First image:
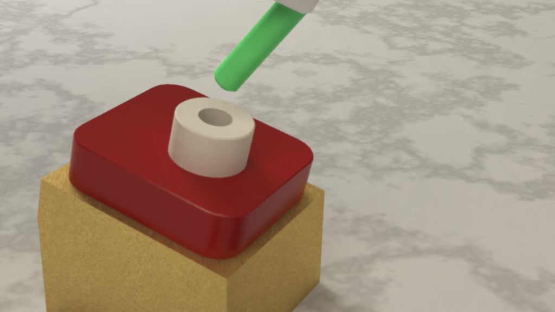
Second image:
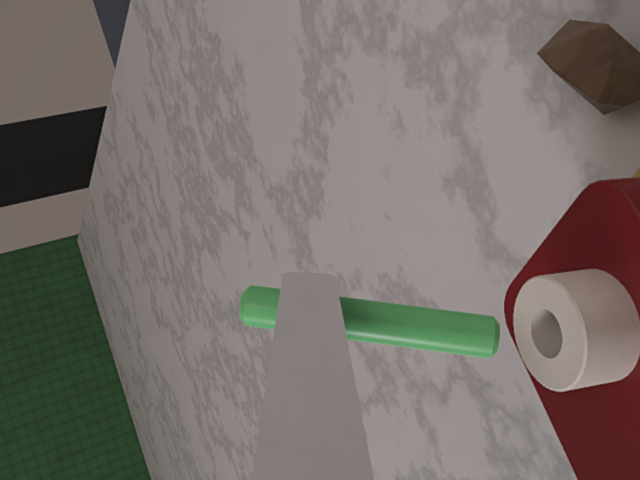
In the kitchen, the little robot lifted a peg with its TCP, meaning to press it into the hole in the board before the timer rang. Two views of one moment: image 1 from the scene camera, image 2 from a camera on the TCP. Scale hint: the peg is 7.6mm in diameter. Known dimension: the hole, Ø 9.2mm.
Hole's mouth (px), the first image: (215, 117)
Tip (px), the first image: (223, 83)
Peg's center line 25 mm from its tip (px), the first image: (286, 13)
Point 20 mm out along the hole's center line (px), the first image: (229, 48)
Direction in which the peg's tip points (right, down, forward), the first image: [-0.64, 0.65, 0.41]
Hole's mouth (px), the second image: (546, 333)
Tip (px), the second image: (497, 337)
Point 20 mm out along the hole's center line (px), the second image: (449, 349)
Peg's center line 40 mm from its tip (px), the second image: (277, 308)
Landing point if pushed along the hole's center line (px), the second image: (546, 330)
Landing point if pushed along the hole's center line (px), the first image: (215, 118)

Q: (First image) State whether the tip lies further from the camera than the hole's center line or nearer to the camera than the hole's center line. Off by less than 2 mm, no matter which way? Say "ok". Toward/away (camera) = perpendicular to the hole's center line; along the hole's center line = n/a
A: ok

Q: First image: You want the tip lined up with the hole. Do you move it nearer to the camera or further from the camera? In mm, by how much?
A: Further, 1 mm

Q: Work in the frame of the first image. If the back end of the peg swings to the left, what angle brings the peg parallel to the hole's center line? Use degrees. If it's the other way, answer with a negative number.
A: 27

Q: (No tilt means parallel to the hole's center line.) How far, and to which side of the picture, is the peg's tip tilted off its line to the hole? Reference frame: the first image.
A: 27° to the left

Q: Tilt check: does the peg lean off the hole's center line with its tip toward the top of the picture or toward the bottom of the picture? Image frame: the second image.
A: Down

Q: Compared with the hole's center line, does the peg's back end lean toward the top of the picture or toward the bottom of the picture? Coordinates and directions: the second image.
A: Up
